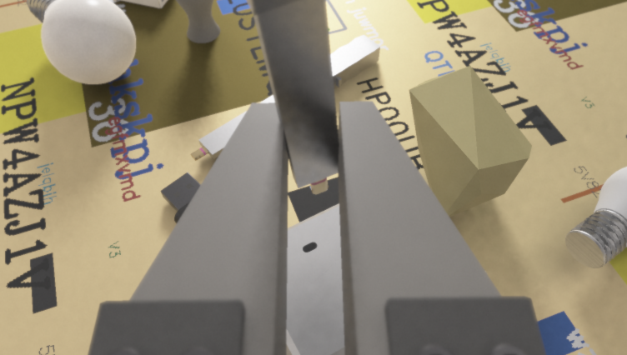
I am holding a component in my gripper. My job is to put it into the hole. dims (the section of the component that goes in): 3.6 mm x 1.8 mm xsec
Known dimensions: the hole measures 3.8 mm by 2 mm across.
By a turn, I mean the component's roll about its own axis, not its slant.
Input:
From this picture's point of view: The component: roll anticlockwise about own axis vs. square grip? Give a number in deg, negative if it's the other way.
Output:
+21
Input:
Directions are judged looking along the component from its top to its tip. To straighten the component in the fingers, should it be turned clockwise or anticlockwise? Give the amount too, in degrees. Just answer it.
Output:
clockwise, 21°
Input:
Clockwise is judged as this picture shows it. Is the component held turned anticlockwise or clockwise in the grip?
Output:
anticlockwise
